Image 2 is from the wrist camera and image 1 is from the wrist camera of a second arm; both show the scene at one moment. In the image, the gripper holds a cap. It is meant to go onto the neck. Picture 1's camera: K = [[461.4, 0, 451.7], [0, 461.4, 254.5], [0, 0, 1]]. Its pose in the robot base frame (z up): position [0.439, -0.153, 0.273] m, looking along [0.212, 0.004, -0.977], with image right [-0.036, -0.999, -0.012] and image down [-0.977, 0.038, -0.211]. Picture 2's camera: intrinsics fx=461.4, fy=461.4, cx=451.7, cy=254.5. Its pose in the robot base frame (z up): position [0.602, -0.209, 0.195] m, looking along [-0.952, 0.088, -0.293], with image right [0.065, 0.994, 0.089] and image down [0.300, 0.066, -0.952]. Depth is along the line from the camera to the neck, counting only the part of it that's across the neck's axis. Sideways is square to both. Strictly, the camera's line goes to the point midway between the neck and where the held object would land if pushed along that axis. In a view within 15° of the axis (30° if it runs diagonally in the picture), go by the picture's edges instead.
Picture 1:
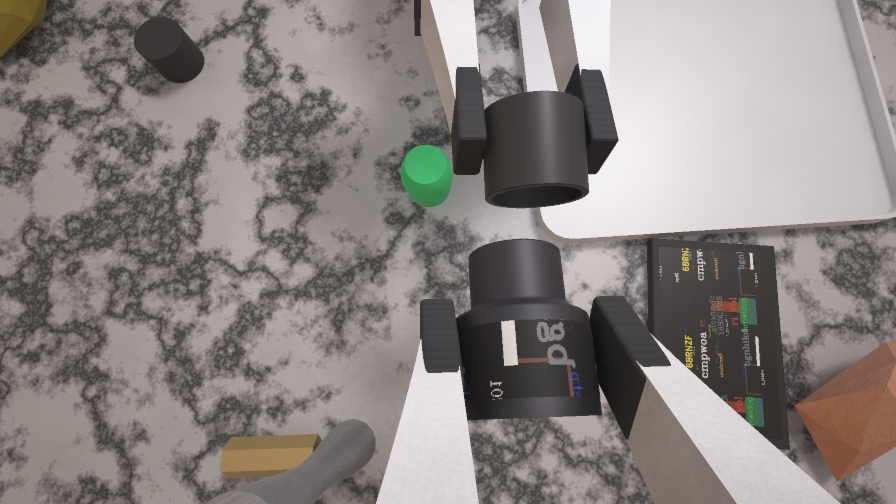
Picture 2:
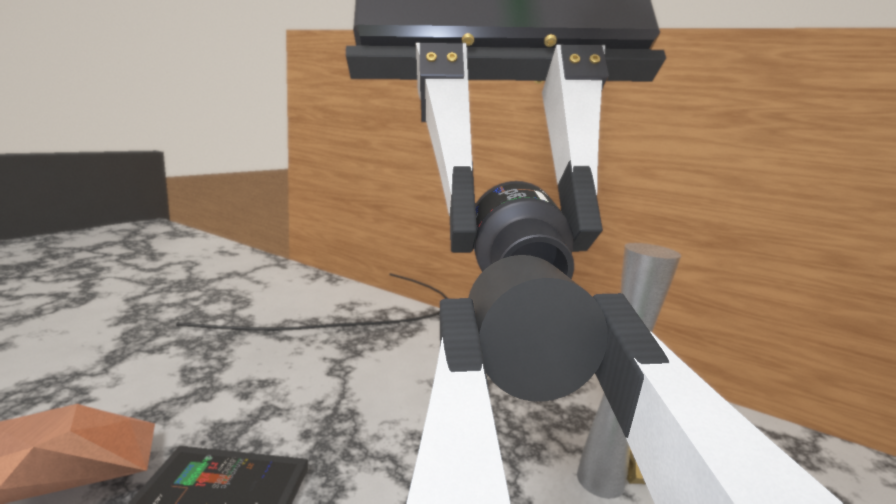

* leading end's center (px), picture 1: x=536, y=197
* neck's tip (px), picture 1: x=513, y=254
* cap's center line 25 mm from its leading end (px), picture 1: x=531, y=115
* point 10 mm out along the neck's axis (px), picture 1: x=510, y=221
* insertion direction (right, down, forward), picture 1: [0.03, 0.94, -0.34]
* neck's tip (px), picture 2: x=535, y=271
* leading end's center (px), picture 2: x=519, y=306
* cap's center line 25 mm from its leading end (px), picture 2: x=542, y=340
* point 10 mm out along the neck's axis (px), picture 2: x=543, y=286
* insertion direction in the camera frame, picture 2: [-0.05, -0.42, 0.90]
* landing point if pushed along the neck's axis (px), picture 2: x=508, y=276
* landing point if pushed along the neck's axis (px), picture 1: x=542, y=256
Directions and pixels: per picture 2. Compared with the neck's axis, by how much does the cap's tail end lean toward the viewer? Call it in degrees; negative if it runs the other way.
12
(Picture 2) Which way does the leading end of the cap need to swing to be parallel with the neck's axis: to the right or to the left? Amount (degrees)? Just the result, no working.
right, 6°
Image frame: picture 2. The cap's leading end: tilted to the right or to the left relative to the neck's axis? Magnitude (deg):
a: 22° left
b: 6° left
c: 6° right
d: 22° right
b
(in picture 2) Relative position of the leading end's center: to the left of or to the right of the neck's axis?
left
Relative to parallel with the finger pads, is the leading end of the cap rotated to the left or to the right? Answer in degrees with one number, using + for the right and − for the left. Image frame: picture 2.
0
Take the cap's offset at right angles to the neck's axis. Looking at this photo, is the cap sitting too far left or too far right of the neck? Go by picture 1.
It's sitting too far right.
